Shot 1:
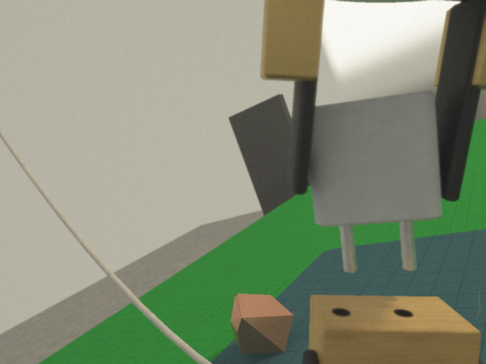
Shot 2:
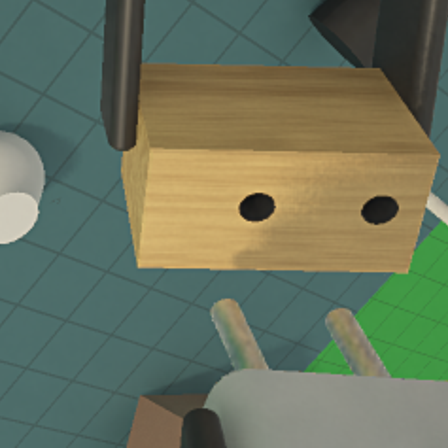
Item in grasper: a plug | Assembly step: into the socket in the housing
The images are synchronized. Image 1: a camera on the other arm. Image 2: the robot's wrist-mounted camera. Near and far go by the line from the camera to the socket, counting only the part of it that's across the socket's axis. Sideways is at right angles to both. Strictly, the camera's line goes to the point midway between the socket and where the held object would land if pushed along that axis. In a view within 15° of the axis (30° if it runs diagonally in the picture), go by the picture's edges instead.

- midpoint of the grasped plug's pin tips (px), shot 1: (379, 270)
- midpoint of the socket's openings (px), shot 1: (372, 312)
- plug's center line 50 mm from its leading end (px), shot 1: (366, 121)
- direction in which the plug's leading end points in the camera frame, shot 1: [0.12, 0.99, 0.11]
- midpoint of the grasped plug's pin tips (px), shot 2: (281, 312)
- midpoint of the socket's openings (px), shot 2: (318, 208)
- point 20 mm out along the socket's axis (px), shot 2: (362, 304)
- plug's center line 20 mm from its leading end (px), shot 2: (340, 424)
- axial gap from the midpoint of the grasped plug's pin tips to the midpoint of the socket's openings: 8.9 mm
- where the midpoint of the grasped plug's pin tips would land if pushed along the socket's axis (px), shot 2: (266, 270)
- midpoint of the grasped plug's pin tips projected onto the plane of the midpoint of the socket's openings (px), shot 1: (378, 295)
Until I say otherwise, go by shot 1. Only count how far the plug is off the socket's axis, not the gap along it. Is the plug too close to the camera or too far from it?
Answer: Too far
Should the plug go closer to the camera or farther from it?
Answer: Closer
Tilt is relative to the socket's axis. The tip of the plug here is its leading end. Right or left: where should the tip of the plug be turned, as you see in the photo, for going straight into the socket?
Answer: left
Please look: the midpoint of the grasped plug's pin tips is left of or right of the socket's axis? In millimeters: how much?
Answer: right, 1.5 mm
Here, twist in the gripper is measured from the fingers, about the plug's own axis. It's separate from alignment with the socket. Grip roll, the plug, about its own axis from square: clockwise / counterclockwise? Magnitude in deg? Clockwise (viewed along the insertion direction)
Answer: clockwise, 12°
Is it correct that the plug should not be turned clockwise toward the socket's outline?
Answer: Yes
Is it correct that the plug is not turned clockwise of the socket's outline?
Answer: No
